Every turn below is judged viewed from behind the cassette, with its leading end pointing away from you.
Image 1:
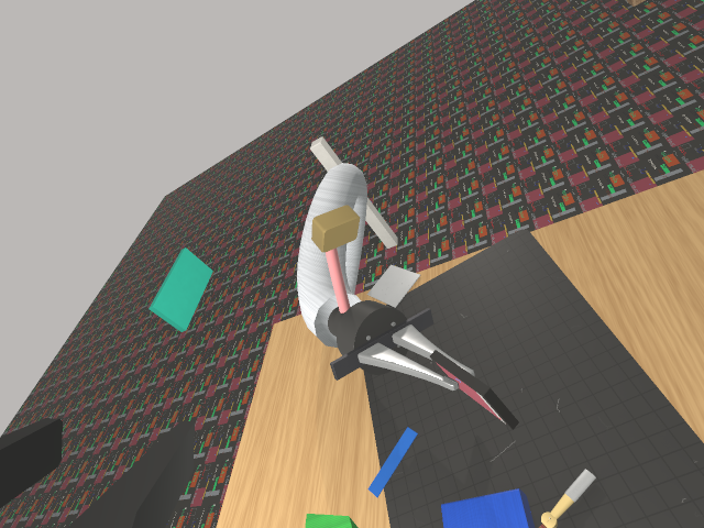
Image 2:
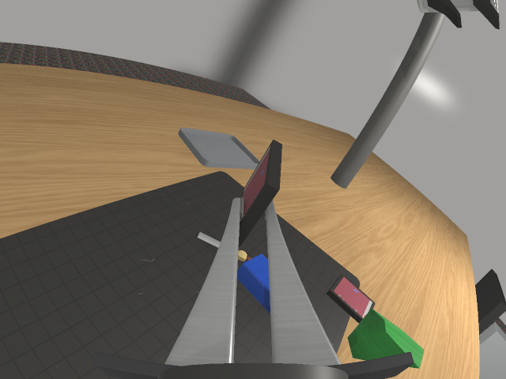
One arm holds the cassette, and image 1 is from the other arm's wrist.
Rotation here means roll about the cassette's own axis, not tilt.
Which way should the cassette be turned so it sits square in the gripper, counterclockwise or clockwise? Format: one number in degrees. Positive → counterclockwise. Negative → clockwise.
26.8
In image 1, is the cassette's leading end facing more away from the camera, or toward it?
toward
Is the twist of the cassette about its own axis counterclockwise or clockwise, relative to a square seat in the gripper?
clockwise
